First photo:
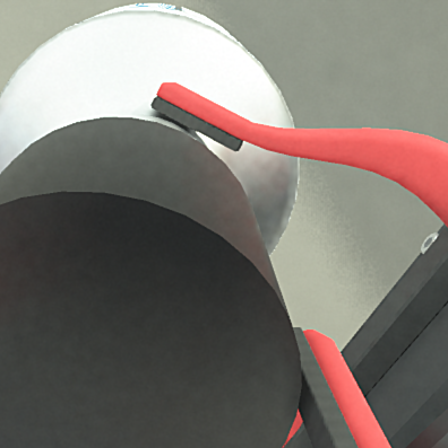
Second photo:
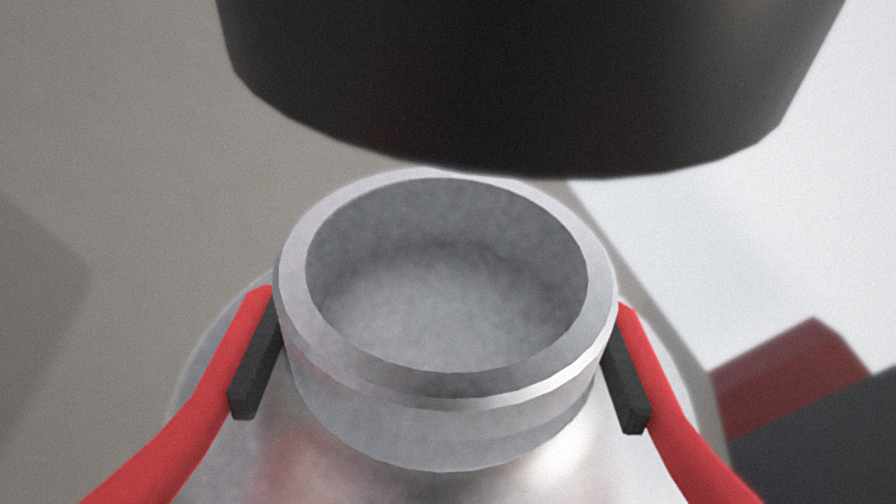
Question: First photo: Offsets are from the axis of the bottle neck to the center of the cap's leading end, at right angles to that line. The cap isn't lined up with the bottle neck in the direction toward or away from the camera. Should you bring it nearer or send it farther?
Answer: Farther
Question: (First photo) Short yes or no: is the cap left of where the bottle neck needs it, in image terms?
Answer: Yes
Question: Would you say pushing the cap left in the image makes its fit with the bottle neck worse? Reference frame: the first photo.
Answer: Yes
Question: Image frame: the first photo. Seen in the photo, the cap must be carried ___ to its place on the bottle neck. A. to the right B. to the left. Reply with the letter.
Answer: A
